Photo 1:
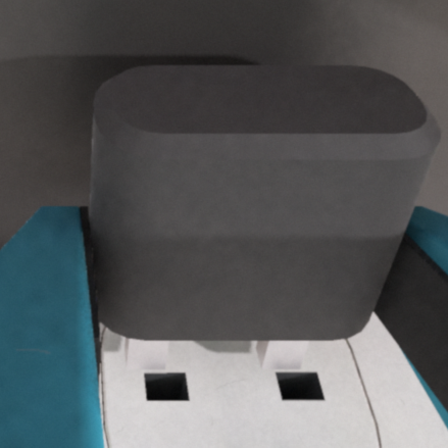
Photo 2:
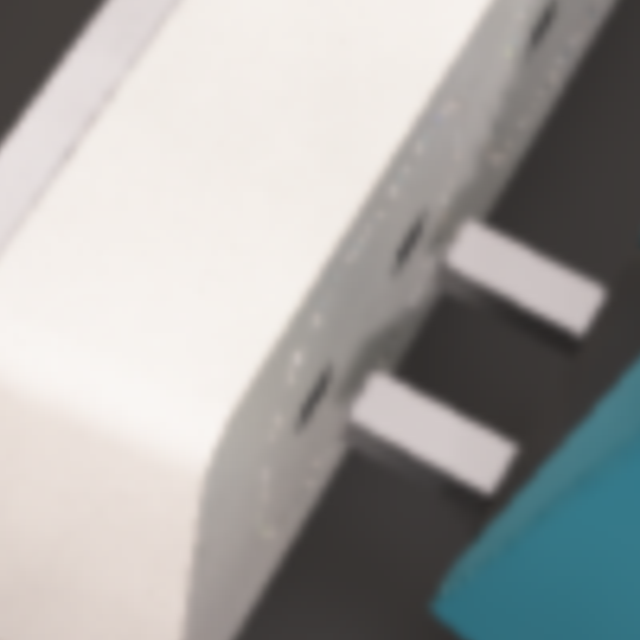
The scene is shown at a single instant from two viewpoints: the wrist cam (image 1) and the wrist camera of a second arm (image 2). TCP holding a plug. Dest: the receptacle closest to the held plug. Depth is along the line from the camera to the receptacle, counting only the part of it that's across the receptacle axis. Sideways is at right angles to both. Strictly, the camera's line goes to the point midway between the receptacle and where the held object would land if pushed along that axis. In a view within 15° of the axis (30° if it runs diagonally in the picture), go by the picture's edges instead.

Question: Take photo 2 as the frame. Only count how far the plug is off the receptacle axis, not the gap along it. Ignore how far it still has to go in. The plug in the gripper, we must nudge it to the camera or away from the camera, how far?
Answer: To the camera, 4.6 mm.
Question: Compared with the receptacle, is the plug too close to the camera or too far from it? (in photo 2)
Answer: Too far
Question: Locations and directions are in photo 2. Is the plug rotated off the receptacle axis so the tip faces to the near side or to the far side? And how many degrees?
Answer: Near side, 5°
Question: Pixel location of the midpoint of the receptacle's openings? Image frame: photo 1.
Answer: (233, 386)
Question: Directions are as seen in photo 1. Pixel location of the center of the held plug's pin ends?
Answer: (210, 360)
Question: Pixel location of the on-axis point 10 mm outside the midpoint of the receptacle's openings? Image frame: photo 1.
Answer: (243, 356)
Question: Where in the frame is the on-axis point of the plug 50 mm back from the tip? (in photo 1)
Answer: (260, 120)
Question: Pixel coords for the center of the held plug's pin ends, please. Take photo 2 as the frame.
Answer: (400, 325)
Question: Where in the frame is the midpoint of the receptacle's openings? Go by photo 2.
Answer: (362, 319)
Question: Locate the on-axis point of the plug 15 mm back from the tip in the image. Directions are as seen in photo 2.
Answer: (537, 398)
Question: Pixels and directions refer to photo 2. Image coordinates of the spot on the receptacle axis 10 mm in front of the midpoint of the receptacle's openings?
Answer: (457, 360)
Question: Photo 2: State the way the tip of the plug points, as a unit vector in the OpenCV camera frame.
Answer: [-0.86, -0.47, 0.20]
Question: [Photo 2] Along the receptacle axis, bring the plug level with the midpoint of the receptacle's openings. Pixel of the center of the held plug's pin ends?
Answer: (374, 313)
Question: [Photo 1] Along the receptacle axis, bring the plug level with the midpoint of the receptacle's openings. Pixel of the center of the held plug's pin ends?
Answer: (208, 368)
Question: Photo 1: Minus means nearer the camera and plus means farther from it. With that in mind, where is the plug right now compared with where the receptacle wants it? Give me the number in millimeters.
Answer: +1.2 mm
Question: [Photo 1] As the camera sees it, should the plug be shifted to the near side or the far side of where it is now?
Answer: the near side
